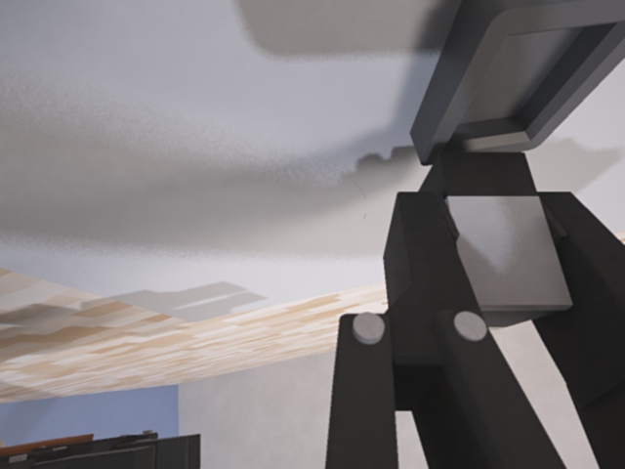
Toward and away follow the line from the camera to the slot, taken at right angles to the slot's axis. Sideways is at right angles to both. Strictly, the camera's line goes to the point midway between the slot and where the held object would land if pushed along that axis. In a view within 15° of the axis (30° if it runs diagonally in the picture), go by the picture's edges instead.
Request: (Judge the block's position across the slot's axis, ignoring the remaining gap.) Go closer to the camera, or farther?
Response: Closer.
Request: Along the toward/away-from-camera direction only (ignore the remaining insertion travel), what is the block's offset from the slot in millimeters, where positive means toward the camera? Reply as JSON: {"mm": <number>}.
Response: {"mm": -13.0}
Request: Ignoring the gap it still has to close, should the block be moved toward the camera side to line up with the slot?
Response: Yes
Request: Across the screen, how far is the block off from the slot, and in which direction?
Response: 20.1 mm to the left
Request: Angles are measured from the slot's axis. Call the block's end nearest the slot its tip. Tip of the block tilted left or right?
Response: Right
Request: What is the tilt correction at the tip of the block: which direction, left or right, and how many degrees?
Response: Left, 7.7°
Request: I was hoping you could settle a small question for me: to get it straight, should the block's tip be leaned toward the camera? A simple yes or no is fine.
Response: Yes
